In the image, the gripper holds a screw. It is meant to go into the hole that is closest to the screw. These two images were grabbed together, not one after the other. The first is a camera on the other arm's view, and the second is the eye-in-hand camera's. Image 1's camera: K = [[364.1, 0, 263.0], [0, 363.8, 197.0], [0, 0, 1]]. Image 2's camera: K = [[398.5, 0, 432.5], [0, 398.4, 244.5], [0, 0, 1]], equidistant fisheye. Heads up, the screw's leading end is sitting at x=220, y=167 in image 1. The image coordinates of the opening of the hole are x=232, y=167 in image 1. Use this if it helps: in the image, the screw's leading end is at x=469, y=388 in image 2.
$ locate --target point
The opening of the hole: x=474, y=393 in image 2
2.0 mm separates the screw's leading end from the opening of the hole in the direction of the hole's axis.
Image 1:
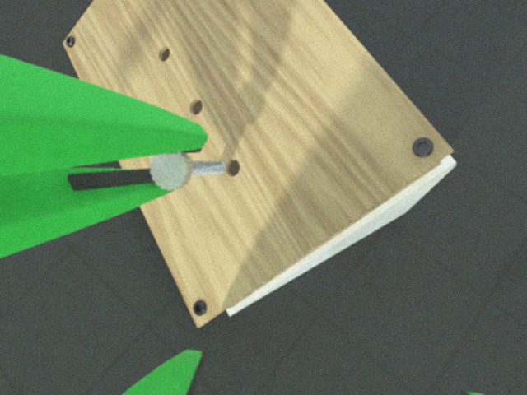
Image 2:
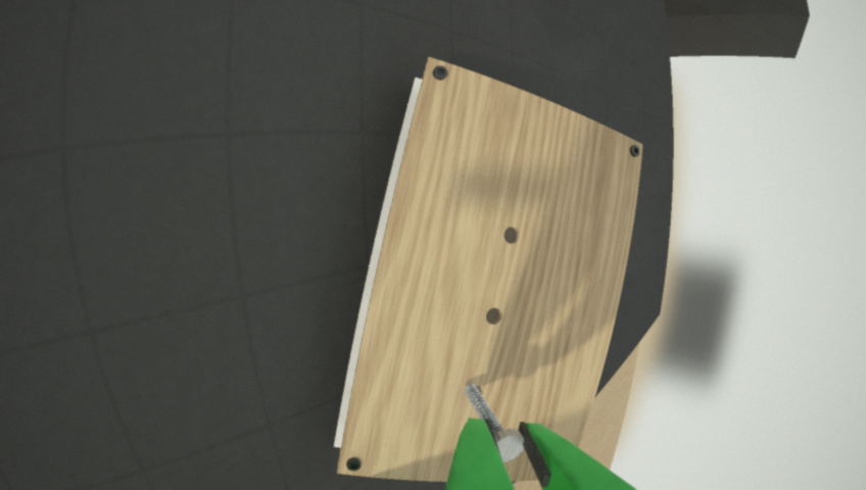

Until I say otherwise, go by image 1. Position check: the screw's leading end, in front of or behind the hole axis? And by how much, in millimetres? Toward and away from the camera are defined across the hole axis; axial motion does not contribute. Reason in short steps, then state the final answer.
Image 1: tip at x=220, y=167, hole at x=232, y=167
Image 2: tip at x=469, y=388, hole at x=474, y=393
Let g be the gap along the axis, d the offset away from image 1's camera, and s the offset downward in image 1
s ≈ 1.1 mm
In image 1 it looks 4.4 mm out along the axis: 0.56 g + 0.83 d - 0.01 s = 4.4
In image 2 it looks -2.6 mm out along the axis: 0.51 g - 0.84 d - 0.2 s = -2.6
Solving: g = 1.9 mm, d = 4.0 mm
Answer: 4.0 mm behind
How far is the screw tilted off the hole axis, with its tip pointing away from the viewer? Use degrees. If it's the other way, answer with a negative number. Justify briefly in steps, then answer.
If it were straight, the screw would be seen about 36° from end-on
It's seen about 24° from end-on
Its rear end leans 36 - 24 = 12° toward the viewer, so its tip points away from the viewer
Answer: 12
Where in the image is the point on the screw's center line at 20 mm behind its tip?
x=193, y=168
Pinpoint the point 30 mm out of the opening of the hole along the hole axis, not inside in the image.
x=177, y=154
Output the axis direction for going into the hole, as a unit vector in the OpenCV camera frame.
[0.47, 0.06, 0.88]
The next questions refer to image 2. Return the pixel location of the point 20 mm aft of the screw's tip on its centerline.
x=489, y=421
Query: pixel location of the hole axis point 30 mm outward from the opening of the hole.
x=508, y=426
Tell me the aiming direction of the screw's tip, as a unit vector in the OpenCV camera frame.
[-0.26, -0.25, 0.93]
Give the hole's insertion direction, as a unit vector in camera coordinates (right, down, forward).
[-0.26, -0.02, 0.97]
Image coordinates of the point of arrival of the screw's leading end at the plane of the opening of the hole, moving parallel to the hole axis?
x=468, y=387
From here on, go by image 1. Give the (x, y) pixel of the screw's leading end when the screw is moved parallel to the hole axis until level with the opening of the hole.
x=223, y=168
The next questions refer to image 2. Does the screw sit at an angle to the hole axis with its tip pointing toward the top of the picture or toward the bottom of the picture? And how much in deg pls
13 degrees up
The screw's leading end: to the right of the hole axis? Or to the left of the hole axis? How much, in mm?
2.8 mm left
